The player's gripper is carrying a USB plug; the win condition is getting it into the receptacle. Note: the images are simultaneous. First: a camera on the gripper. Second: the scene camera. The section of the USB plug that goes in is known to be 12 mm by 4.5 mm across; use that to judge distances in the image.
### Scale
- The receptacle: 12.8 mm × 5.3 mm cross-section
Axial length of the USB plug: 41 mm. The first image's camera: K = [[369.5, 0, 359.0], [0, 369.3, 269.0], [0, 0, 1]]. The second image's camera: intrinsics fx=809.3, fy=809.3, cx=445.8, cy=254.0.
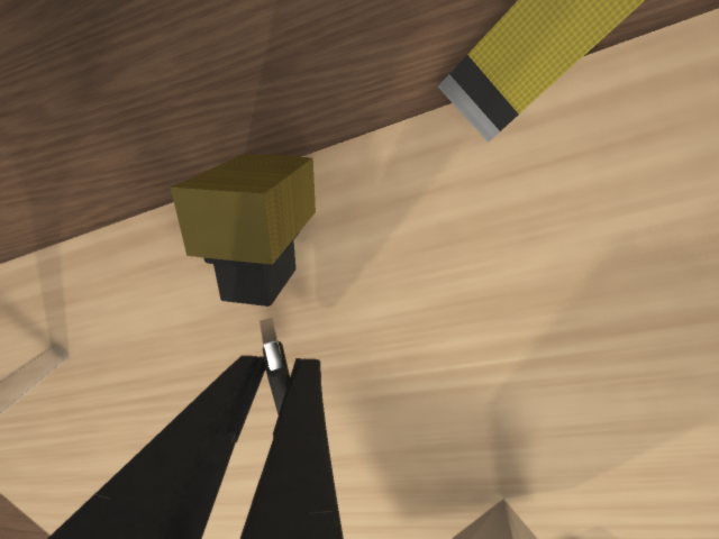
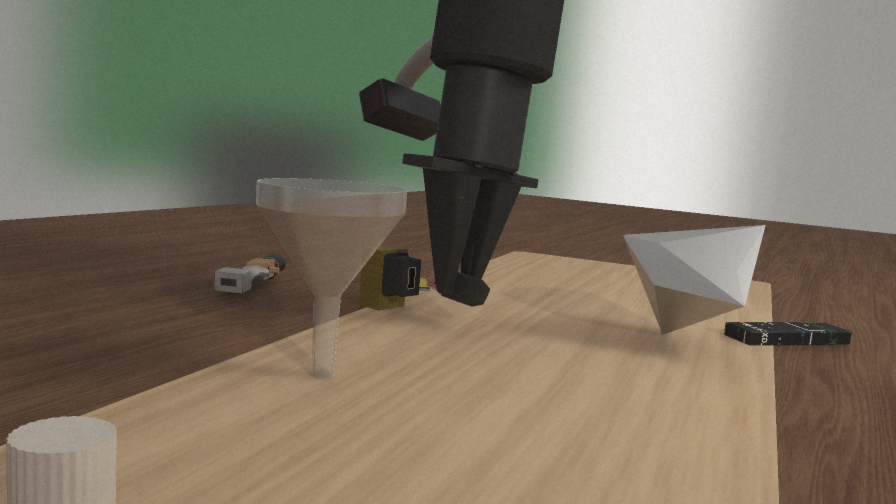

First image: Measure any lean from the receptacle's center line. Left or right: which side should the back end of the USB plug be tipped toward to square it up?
Left
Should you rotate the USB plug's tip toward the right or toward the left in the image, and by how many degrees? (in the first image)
Toward the right, 4.6°
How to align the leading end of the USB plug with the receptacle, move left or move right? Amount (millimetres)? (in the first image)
left, 0.1 mm
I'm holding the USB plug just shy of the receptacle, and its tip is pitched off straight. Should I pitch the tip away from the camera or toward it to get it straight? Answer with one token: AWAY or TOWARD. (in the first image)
AWAY
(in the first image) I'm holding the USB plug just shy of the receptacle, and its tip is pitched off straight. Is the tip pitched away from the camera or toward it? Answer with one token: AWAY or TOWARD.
TOWARD
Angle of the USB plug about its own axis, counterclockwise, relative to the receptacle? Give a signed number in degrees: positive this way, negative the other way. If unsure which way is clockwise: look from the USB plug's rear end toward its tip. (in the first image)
-29.0
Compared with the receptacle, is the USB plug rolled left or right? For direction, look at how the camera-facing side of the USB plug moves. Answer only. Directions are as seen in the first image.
right
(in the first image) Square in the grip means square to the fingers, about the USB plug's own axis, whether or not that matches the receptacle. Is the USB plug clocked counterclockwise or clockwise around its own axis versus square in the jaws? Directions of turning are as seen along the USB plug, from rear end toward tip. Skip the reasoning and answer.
clockwise
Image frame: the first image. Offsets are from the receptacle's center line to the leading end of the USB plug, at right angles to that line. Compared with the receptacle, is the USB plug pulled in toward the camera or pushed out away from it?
Pulled in
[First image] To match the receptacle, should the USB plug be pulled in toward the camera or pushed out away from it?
Pushed out
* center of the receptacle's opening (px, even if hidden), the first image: (261, 283)
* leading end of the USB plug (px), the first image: (267, 330)
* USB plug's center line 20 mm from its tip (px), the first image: (278, 372)
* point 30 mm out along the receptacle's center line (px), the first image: (271, 357)
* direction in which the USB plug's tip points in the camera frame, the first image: [-0.05, -0.83, -0.55]
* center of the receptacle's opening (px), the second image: (411, 278)
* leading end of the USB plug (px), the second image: (432, 277)
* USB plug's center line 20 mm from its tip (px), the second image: (457, 286)
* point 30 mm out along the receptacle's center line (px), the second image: (447, 286)
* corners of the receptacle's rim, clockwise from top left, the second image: (409, 268), (415, 267), (413, 287), (407, 288)
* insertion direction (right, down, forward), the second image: [-0.74, -0.15, 0.65]
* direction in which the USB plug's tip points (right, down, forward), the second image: [-0.76, -0.24, 0.61]
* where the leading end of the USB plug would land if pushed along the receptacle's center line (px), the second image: (413, 273)
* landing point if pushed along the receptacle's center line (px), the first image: (262, 288)
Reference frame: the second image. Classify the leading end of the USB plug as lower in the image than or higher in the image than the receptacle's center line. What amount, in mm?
higher, 3.1 mm
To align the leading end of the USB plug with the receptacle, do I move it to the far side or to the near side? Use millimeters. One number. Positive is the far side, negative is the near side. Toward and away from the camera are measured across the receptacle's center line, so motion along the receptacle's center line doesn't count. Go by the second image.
-0.9
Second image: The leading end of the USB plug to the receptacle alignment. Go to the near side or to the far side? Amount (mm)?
near side, 0.9 mm
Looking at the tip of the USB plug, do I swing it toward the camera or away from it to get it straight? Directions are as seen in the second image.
Away
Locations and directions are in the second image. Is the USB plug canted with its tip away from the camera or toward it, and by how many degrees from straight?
Tip toward the camera, 3.8°
